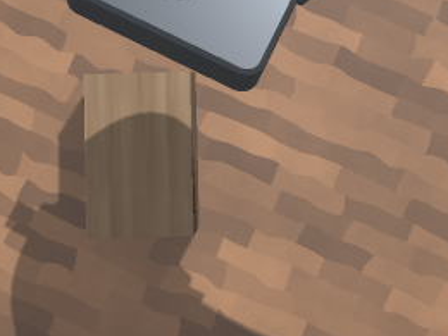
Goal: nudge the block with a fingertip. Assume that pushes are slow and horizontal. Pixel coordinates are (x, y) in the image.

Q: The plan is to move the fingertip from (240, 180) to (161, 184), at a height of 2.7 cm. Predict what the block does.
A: It slides, and turns clockwise by about 20° (seen from above).

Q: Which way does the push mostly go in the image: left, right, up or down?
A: left
